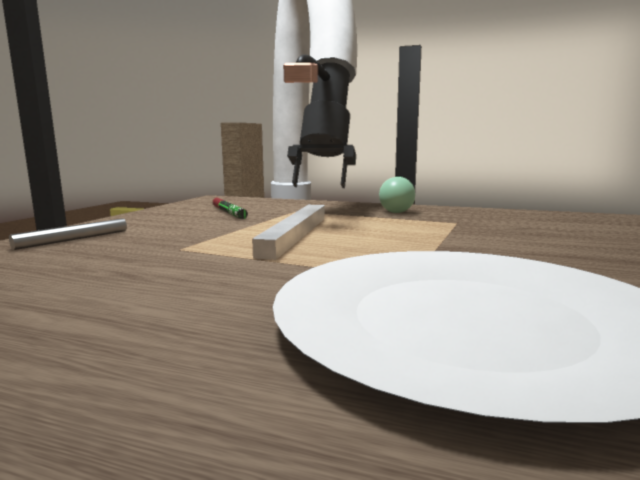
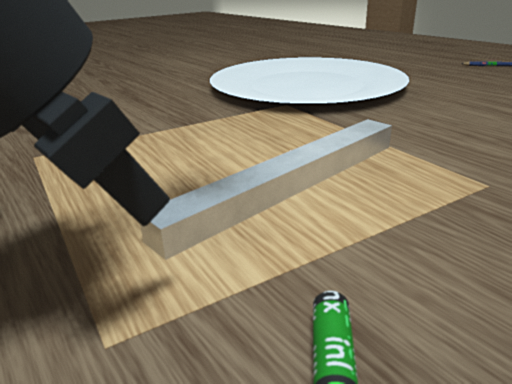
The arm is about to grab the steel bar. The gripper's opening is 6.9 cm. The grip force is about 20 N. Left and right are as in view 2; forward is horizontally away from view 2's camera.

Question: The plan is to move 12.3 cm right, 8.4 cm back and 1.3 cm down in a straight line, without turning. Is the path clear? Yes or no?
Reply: Yes
